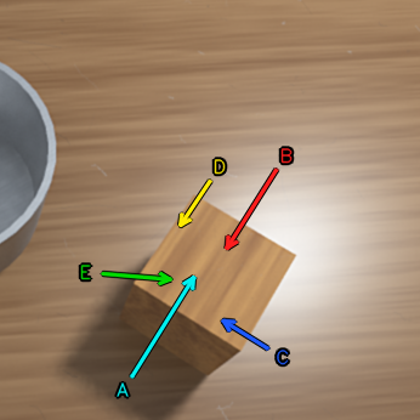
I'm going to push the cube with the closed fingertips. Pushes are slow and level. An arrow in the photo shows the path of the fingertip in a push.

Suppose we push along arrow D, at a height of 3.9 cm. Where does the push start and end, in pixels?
From [209, 181] to [180, 225]

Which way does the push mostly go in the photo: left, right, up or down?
down

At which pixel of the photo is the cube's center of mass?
[201, 288]

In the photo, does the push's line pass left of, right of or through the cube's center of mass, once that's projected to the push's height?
Left of it

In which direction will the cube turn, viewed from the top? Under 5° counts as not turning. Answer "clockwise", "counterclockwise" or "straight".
counterclockwise
